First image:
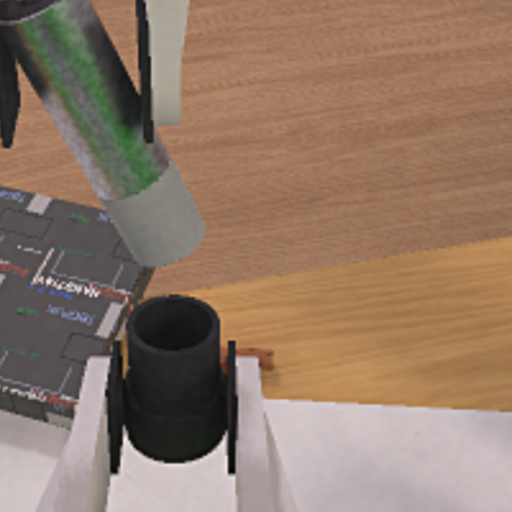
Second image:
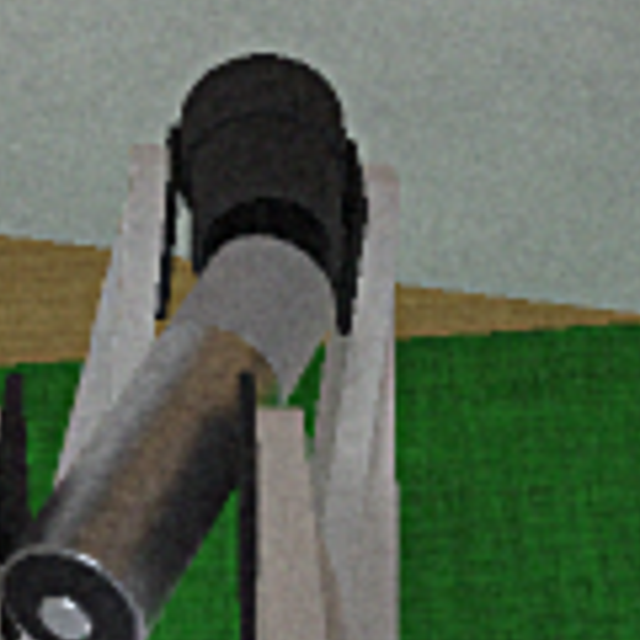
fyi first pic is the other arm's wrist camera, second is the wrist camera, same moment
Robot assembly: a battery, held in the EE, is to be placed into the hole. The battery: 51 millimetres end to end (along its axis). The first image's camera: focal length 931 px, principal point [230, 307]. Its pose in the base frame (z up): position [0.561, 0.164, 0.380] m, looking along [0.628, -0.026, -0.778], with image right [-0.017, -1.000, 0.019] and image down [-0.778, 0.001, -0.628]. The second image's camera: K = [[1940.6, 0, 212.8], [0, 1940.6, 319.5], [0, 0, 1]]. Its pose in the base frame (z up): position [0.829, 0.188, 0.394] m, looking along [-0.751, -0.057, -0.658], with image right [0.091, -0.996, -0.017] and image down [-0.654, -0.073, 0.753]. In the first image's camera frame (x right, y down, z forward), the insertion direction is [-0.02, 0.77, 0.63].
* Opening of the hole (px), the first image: [173, 324]
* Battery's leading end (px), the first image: [170, 241]
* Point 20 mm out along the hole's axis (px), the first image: [170, 236]
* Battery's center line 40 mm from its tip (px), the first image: [66, 53]
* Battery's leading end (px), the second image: [272, 290]
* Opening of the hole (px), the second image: [266, 251]
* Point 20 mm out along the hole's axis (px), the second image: [271, 360]
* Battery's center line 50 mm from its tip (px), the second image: [69, 611]
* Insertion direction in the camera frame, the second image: [0.00, -0.60, 0.80]
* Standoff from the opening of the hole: 15 mm
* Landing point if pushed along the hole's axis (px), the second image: [268, 211]
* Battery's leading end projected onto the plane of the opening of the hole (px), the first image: [172, 305]

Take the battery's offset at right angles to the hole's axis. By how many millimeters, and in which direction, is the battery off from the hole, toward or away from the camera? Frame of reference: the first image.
6 mm away from the camera

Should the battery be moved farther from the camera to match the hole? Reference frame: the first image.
No

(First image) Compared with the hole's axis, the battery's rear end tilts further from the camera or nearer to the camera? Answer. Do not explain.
Nearer

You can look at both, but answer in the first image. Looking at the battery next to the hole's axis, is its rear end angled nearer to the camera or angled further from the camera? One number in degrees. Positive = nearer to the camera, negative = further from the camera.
2.1

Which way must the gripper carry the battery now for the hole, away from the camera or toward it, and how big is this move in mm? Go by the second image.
Away from the camera, 6 mm.

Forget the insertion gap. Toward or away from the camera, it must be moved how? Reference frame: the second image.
Away from the camera
